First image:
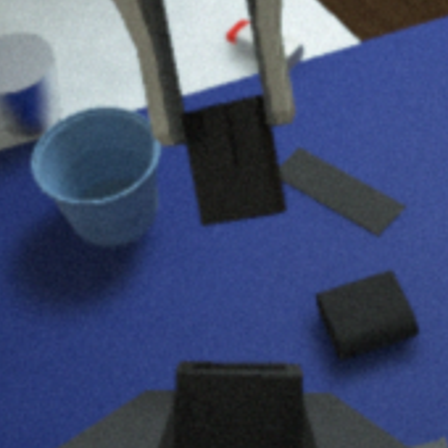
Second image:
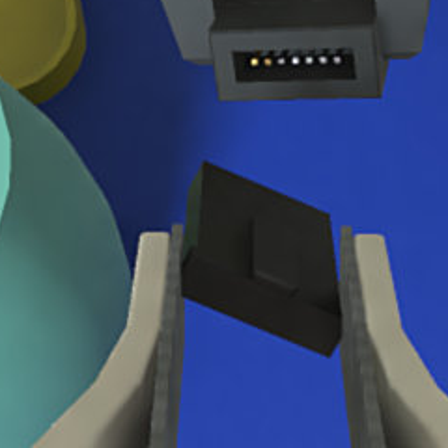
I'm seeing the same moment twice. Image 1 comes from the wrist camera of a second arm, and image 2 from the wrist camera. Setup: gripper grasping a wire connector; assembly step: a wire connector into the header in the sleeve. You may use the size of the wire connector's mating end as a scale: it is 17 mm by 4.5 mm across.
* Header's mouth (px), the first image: [239, 366]
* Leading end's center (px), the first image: [243, 219]
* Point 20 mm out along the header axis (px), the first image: [241, 261]
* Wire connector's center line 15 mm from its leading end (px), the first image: [229, 141]
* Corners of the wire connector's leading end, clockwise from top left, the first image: [201, 226], [214, 223], [287, 211], [275, 215]
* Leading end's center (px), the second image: [259, 200]
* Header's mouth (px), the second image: [293, 65]
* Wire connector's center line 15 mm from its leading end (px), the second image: [260, 269]
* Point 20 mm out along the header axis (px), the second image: [268, 133]
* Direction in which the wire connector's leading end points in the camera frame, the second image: [0.04, -0.27, 0.96]
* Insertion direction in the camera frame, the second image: [0.23, -0.30, 0.92]
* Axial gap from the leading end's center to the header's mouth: 28 mm
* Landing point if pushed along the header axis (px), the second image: [295, 97]
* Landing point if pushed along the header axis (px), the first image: [241, 362]

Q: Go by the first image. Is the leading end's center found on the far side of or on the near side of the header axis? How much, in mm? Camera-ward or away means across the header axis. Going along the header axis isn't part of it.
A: 5 mm to the far side

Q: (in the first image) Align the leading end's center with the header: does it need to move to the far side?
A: No

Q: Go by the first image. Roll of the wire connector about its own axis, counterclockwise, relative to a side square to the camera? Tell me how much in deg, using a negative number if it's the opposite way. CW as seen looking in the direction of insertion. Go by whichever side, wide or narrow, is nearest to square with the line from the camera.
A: -33

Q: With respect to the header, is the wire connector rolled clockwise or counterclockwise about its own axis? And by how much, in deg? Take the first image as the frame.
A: 32° clockwise

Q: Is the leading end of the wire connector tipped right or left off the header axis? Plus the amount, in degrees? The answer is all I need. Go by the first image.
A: 12° right

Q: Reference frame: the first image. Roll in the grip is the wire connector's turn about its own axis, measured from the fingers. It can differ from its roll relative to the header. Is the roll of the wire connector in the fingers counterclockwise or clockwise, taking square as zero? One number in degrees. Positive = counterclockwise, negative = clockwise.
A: -25
